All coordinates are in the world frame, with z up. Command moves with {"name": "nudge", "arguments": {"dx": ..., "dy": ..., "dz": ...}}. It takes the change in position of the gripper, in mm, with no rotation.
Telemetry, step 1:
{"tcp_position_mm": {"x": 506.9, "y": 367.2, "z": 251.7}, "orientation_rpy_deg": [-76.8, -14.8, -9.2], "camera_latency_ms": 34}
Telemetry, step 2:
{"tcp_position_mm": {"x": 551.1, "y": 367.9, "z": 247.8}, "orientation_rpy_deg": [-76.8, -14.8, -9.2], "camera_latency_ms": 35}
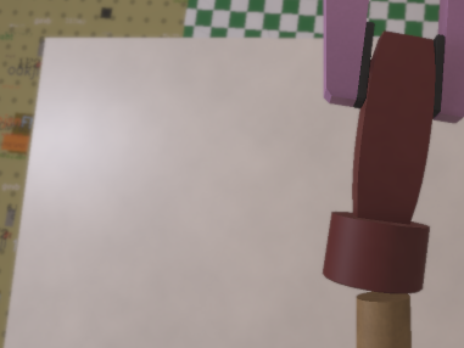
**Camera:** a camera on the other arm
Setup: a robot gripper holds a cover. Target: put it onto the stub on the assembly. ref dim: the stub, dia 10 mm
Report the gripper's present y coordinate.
367.9
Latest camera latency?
35 ms
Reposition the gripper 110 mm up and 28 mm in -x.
{"name": "nudge", "arguments": {"dx": -28.0, "dy": 0.0, "dz": 110.0}}
